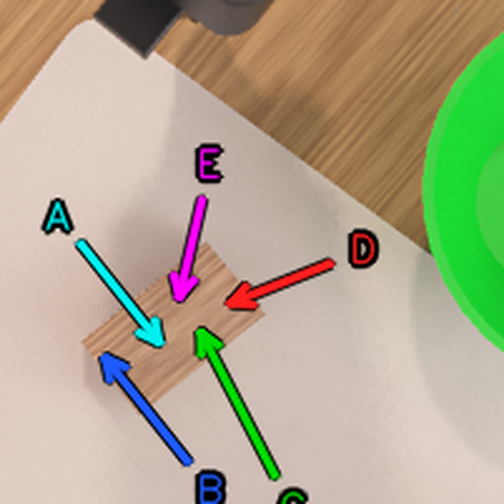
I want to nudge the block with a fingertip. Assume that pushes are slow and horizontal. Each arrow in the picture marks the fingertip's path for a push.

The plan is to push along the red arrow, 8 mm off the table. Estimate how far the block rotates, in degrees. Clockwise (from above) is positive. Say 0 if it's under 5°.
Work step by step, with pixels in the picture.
The push goes from (330, 263) to (231, 303).
In the picture, it goes mostly left.
The center of mass is at (172, 327).
The push's line passes through the center of mass.
Pushing left, through the center of mass, slides it with almost no turn.
Answer: 0
